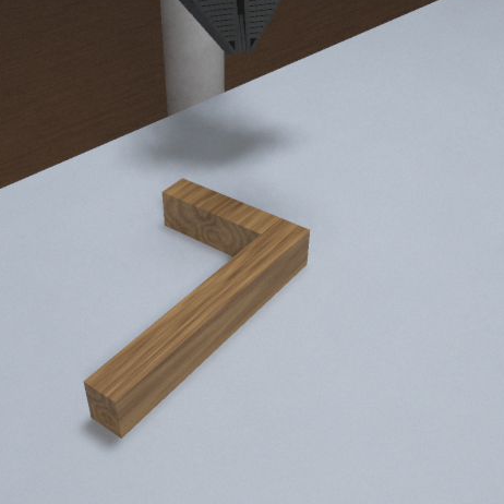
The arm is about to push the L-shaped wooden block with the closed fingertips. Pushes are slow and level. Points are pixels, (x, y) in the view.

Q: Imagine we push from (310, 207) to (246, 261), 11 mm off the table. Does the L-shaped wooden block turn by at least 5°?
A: No
